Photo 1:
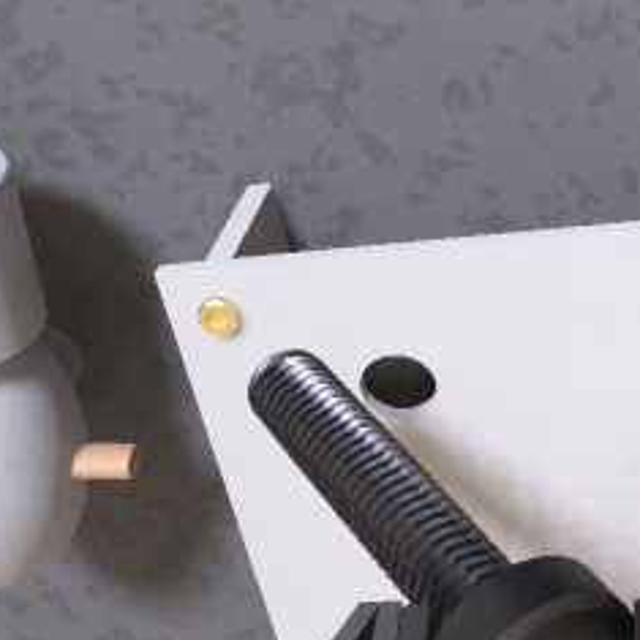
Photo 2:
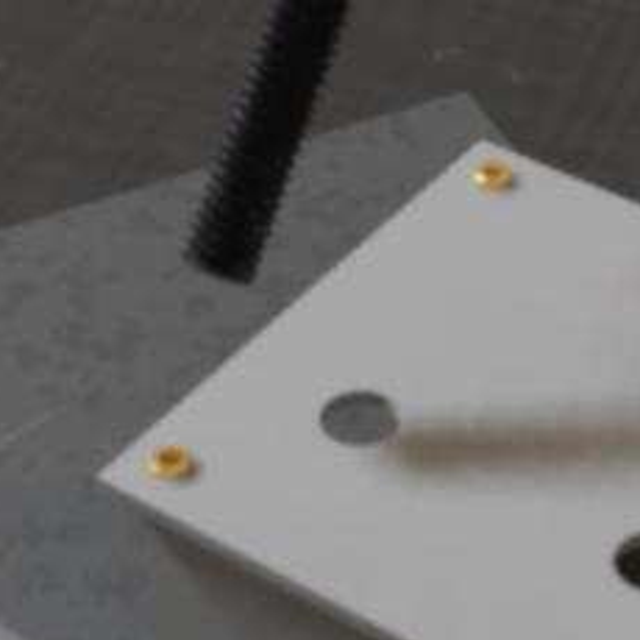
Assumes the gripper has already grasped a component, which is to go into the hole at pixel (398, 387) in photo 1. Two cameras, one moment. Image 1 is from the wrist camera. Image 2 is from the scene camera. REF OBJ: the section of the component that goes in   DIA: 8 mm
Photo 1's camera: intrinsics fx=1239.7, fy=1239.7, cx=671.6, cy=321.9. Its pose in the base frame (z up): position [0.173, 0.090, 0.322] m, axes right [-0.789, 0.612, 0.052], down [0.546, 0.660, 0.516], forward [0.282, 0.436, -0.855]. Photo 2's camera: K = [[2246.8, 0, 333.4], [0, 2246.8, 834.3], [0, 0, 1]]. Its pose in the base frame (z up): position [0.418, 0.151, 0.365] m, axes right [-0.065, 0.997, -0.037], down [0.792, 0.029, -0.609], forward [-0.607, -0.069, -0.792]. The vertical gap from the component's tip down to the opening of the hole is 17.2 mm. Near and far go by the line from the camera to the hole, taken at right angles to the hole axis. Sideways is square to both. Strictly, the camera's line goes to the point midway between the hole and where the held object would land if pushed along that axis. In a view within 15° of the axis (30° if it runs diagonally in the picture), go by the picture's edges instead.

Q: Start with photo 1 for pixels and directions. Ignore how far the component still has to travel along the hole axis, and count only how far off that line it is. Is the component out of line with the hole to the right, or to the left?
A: left
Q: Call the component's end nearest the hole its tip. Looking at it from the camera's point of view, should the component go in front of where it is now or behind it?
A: behind
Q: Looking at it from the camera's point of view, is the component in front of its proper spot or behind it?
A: front
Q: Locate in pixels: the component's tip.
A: [286, 384]
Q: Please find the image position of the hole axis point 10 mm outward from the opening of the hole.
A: [385, 440]
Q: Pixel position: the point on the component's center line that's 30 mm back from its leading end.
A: [438, 556]
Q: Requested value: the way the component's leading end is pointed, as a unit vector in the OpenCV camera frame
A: [-0.61, -0.42, 0.67]
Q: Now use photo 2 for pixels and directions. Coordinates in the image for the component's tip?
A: [217, 270]
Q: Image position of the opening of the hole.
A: [360, 418]
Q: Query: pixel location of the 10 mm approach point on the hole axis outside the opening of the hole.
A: [357, 343]
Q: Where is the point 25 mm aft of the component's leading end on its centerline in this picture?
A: [305, 21]
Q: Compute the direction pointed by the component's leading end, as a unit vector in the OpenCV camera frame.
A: [-0.35, 0.84, 0.41]
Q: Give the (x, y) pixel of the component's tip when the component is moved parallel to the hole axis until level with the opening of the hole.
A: [229, 402]
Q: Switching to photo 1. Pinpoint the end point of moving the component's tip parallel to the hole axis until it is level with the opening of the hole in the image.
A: [320, 294]
